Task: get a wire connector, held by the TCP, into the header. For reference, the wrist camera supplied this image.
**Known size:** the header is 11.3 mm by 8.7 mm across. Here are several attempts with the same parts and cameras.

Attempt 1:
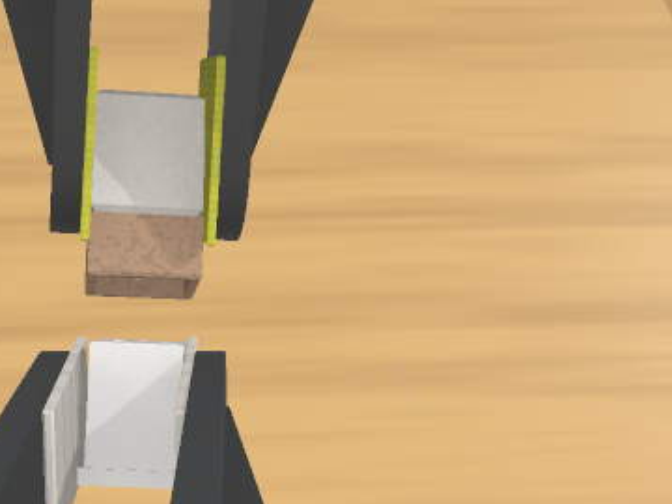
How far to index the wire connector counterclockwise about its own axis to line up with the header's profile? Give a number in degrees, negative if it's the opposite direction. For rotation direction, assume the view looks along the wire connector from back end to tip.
-9.0

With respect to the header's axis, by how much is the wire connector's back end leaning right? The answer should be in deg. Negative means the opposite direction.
-1.1

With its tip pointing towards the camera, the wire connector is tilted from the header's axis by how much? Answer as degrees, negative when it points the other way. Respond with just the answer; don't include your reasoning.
14.7

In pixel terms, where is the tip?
[140, 341]

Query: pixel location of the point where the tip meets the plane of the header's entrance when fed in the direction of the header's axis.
[141, 287]

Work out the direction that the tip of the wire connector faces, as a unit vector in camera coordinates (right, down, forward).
[0.04, -1.00, 0.05]

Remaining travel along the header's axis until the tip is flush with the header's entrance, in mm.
6.8 mm

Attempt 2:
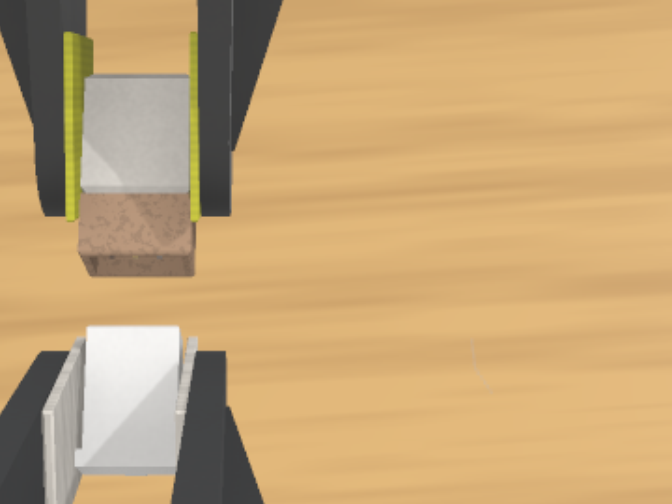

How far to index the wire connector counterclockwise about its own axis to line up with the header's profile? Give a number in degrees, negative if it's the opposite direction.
0.0

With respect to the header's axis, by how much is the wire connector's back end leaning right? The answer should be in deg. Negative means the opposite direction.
0.0

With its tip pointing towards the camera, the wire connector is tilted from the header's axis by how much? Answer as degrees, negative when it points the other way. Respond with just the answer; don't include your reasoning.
0.0

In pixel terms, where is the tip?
[136, 332]

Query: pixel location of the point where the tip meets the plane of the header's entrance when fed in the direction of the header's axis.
[138, 266]

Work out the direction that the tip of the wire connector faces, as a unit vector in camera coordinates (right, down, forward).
[0.00, -0.95, 0.30]

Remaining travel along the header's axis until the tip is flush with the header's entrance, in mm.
8.4 mm

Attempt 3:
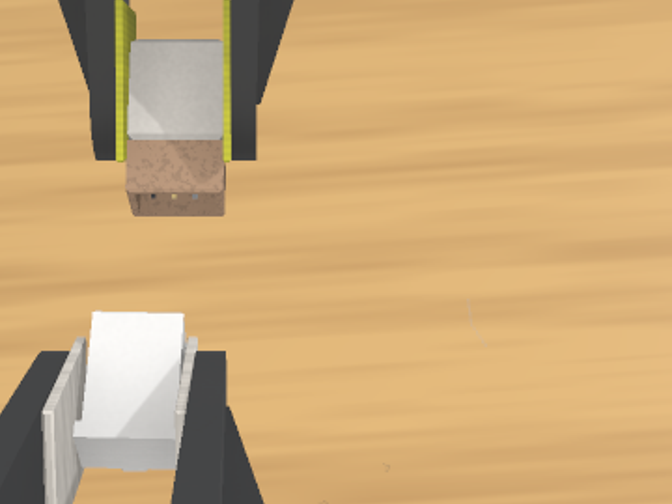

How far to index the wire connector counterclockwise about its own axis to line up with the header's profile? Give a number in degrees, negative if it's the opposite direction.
0.0

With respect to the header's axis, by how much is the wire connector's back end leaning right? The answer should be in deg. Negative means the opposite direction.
-2.3

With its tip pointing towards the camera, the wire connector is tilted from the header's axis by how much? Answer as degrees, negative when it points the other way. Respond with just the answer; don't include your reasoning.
-14.0

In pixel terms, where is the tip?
[140, 327]

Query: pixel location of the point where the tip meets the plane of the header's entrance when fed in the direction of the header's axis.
[145, 156]

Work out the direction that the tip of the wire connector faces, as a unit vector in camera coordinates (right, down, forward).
[0.02, -0.84, 0.55]

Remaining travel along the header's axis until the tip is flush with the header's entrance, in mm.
22.9 mm

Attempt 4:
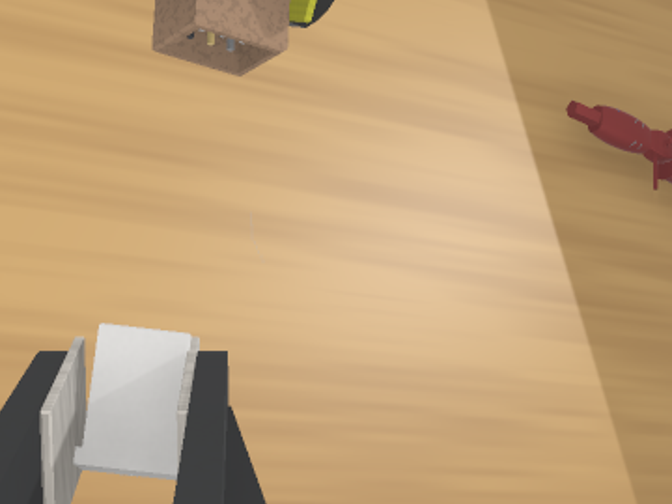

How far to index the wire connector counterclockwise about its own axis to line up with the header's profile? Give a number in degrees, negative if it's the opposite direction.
-27.6

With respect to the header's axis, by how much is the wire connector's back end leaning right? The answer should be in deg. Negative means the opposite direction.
-3.2

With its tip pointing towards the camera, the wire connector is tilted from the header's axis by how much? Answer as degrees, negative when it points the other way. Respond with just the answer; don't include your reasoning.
1.4

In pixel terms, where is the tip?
[145, 333]

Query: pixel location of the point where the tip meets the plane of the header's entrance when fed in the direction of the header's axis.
[164, 59]

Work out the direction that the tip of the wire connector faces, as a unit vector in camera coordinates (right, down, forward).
[0.10, -0.96, 0.26]

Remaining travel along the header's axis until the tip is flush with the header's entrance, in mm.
36.4 mm

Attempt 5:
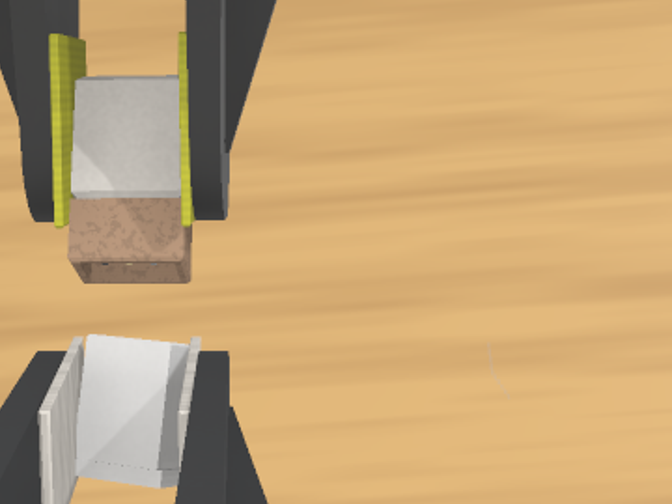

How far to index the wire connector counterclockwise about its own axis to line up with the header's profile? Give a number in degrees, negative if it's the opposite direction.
-17.6

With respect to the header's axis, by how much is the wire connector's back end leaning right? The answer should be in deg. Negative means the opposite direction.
-4.9

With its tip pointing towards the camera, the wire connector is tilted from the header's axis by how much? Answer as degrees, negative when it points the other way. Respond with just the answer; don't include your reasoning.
12.0

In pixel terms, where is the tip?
[143, 339]

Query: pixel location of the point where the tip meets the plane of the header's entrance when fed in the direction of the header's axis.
[145, 278]

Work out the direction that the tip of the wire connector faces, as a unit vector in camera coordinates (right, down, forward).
[0.10, -0.99, 0.10]

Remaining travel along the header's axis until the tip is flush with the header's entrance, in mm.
7.7 mm
